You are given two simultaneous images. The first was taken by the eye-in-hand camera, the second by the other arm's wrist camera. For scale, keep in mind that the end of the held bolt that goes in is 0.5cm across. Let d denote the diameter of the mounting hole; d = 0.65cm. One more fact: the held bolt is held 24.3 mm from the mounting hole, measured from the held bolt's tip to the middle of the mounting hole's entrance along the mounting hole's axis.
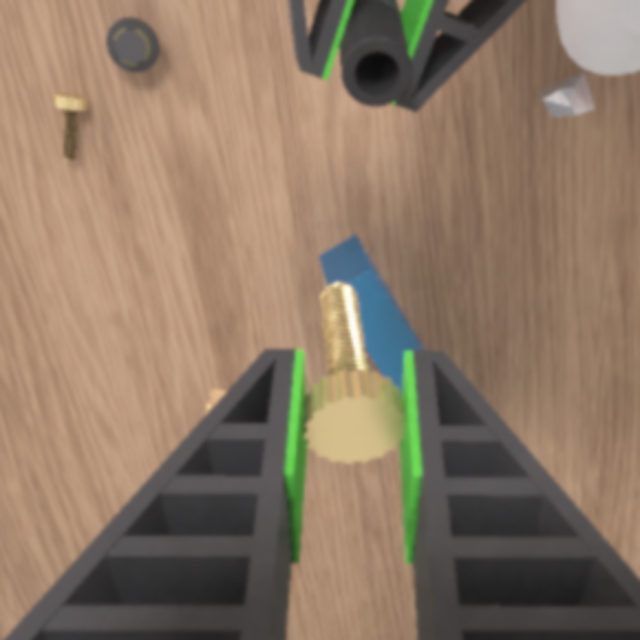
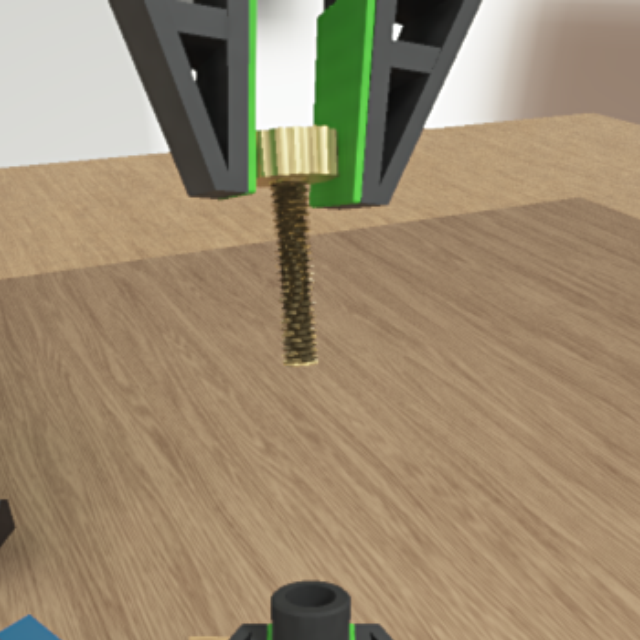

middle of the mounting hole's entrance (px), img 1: (377,73)
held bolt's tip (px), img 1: (338,296)
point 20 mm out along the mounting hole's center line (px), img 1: (386,141)
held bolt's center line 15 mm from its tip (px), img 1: (348,373)
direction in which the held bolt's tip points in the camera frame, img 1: [-0.11, -0.71, 0.70]
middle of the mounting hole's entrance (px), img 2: (310,595)
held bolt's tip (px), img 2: (300,364)
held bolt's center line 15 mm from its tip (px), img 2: (292,232)
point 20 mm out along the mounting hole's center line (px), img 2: (310,431)
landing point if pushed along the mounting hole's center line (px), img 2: (301,535)
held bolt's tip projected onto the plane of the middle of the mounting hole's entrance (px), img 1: (334,202)
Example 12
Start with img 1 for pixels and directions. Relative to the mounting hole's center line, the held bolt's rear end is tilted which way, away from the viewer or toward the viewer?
away
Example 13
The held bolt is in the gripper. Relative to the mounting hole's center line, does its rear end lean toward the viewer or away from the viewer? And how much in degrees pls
2° away
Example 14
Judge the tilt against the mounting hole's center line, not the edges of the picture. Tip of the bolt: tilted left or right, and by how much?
Left by 3°
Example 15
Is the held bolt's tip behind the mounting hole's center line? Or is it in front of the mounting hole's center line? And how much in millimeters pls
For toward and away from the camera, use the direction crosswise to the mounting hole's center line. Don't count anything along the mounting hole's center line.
20 mm behind
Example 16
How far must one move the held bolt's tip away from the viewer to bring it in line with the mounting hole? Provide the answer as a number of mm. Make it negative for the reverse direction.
-20
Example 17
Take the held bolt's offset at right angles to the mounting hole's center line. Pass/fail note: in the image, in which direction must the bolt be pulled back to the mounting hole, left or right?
Right
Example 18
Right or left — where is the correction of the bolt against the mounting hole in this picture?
Right
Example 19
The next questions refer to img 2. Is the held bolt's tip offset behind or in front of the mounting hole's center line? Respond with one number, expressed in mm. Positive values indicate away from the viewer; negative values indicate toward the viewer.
22
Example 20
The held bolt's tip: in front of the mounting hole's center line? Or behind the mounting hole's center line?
behind
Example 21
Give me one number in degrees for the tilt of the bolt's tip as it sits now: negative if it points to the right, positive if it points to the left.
-4°
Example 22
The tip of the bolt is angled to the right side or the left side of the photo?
It is angled to the right side.
